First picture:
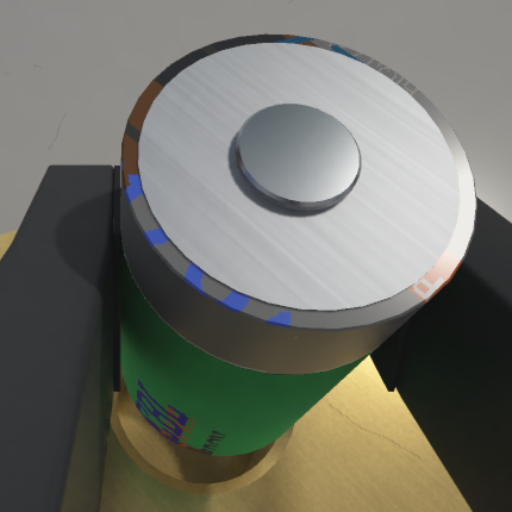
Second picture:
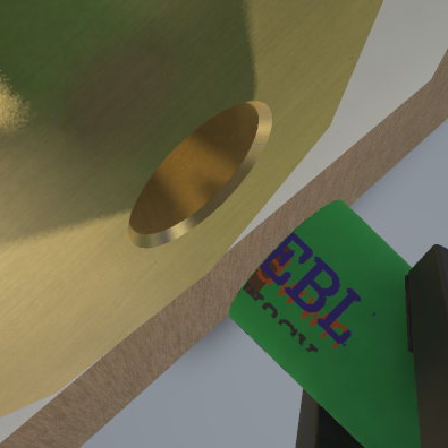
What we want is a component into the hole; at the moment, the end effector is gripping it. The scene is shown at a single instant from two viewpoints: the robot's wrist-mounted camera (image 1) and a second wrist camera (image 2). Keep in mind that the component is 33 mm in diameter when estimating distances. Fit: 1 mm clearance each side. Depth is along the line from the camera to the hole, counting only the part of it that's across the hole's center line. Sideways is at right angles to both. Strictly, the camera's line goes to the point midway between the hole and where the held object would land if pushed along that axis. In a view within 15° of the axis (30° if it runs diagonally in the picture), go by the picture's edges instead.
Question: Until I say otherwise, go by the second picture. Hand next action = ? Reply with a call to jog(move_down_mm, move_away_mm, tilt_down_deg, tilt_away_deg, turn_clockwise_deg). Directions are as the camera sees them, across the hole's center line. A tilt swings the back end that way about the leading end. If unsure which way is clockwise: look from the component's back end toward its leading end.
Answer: jog(-0.1, -0.1, 0, 0, 0)
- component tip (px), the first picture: (215, 352)
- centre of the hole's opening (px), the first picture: (200, 386)
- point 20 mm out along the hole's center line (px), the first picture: (212, 358)
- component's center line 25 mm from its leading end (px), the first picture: (237, 299)
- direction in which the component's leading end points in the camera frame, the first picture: [0.00, 0.56, 0.83]
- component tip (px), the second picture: (286, 258)
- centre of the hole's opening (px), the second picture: (204, 178)
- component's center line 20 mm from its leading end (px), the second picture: (356, 327)
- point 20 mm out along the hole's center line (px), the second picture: (274, 246)
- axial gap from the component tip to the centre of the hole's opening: 0.0234 m
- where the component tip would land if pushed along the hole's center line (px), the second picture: (204, 178)
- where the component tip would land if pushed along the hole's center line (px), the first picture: (200, 386)
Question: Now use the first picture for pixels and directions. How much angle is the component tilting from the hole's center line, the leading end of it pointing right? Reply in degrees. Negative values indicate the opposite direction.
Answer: 0
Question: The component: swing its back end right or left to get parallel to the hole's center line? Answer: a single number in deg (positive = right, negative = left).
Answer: 0
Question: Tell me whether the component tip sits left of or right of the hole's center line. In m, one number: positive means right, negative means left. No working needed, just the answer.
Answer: +0.0001
